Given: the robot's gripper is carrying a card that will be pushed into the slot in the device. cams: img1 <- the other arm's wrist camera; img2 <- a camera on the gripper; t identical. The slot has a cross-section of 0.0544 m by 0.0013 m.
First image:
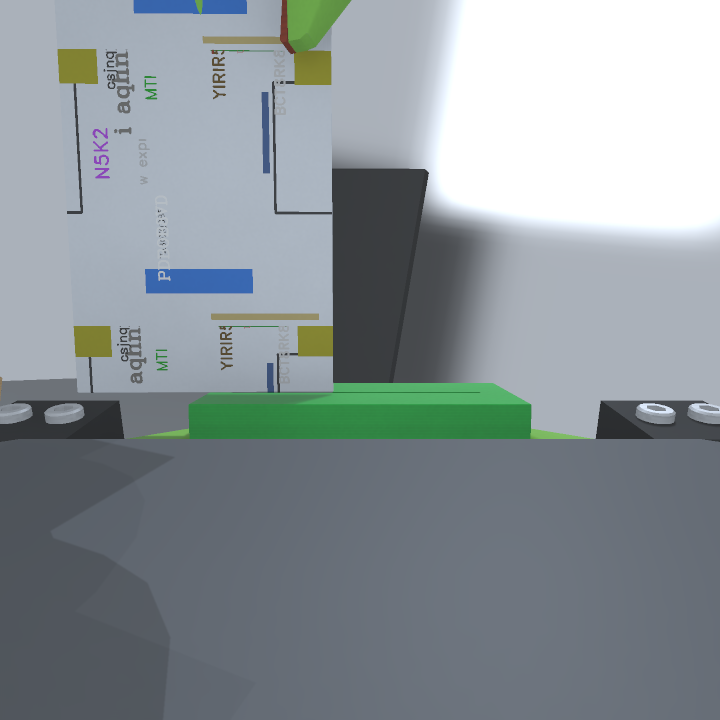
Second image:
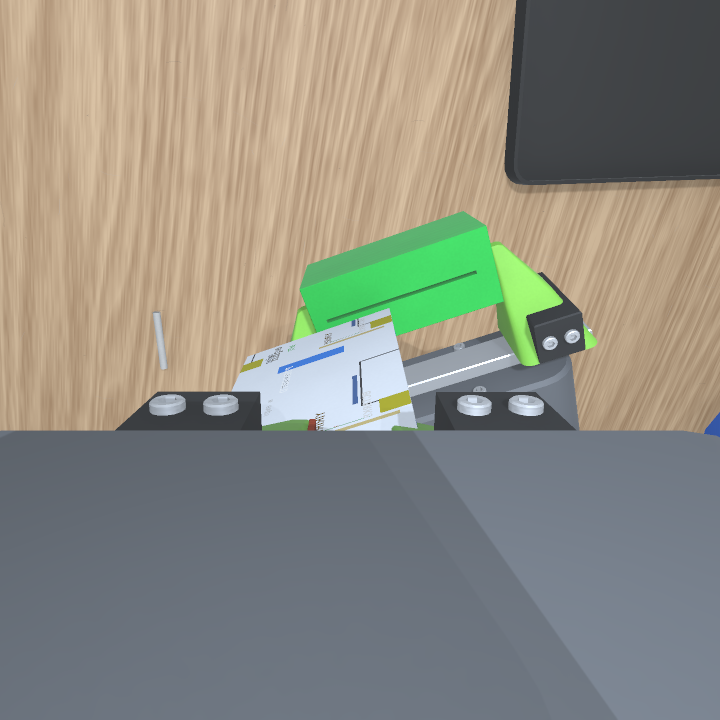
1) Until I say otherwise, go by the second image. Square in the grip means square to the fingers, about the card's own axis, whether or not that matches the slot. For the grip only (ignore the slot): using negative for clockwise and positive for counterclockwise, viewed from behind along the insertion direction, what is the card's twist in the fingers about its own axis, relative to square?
20°

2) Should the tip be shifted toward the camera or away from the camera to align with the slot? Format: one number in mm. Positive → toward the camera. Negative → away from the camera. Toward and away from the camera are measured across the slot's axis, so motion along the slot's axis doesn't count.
11.7

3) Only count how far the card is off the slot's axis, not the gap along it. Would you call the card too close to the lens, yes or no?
No

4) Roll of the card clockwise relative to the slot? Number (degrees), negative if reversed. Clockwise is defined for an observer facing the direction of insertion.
-1

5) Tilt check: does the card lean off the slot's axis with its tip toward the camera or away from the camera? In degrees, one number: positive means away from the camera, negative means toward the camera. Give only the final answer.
0

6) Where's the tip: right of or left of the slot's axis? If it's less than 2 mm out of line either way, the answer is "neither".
left

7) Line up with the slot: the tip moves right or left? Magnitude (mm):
29.8 mm right
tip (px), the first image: [206, 392]
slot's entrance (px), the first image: [356, 392]
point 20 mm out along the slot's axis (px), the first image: [355, 300]
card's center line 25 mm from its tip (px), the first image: [202, 273]
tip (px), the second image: [317, 333]
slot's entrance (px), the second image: [400, 297]
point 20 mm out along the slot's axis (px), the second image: [406, 315]
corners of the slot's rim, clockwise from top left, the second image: [329, 319], [473, 271], [474, 274], [330, 322]
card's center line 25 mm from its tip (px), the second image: [312, 362]
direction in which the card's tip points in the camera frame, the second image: [-0.02, -0.41, 0.91]
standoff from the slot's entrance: 0.5 mm
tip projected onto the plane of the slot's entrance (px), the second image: [317, 333]
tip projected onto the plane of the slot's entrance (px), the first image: [206, 394]
